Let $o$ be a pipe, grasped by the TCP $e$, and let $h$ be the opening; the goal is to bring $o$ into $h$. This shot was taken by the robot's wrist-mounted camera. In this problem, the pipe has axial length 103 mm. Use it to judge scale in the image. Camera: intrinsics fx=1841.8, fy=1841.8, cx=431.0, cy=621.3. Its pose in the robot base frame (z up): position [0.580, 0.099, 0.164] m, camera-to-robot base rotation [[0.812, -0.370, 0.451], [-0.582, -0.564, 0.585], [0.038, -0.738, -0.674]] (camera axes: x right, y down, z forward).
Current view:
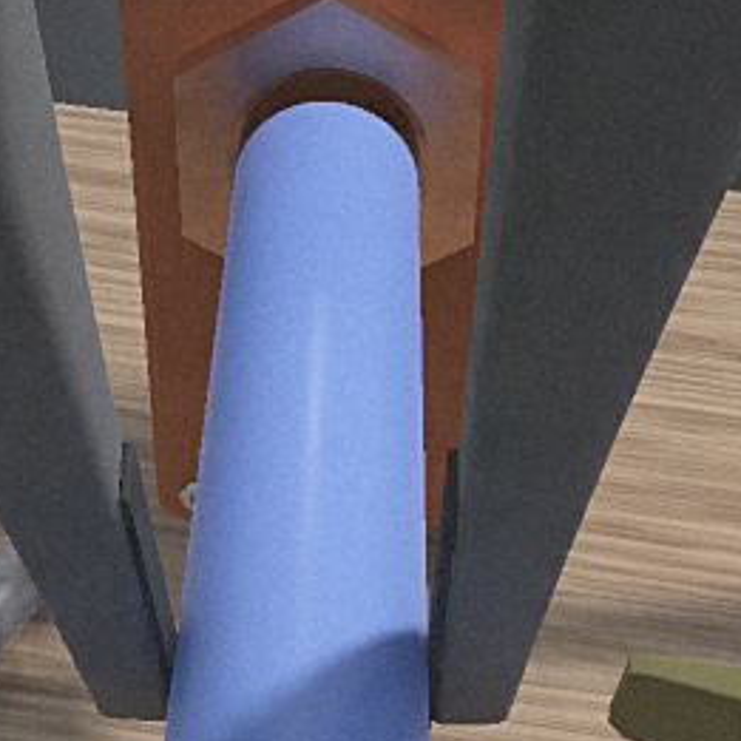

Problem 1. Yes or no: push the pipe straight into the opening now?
Yes. It's lined up and straight, so push it straight in.
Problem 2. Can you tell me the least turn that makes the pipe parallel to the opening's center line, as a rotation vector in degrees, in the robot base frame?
[0, 0, 0]
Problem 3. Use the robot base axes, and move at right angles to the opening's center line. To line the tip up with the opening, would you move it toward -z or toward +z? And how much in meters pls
0.0000 m
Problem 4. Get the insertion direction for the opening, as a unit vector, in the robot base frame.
[0.57, 0.82, 0.00]
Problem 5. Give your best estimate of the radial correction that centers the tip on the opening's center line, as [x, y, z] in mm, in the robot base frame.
[0.0, 0.0, 0.0]
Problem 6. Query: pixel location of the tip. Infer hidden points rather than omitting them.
(326, 186)
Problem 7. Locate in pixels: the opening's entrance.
(328, 163)
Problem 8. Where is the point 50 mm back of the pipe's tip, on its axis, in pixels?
(311, 488)
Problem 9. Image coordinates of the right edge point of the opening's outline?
(418, 169)
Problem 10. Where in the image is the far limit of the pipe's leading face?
(322, 265)
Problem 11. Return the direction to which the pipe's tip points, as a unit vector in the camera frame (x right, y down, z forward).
[-0.02, -0.67, 0.74]
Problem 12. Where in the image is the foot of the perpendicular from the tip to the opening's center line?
(327, 186)
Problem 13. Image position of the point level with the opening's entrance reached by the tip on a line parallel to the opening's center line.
(328, 163)
